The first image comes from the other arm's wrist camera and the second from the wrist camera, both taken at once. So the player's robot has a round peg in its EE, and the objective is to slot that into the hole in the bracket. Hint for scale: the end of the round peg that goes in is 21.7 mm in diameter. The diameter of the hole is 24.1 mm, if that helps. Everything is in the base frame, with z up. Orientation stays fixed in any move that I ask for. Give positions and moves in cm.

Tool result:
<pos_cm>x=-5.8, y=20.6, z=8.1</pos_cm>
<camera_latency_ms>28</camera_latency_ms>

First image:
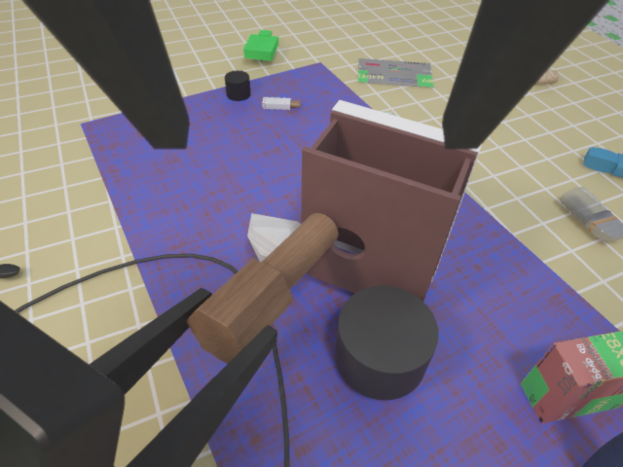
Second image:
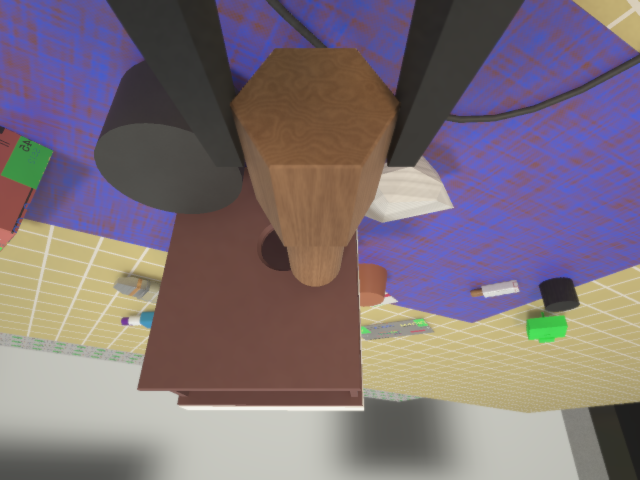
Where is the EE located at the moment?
x=-5.8, y=20.6, z=8.1
